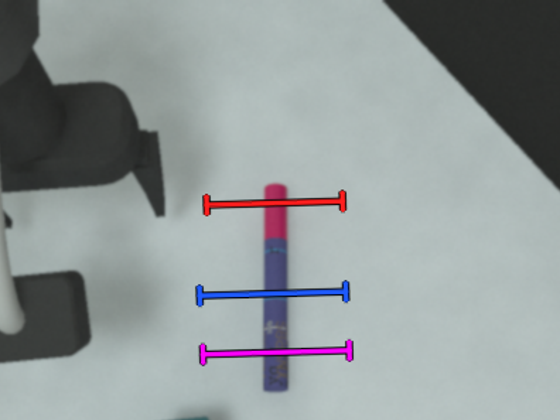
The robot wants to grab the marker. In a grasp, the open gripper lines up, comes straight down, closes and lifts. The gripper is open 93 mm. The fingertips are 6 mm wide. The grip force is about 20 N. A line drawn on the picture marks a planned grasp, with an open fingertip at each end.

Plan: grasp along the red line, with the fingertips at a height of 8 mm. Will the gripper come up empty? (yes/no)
no
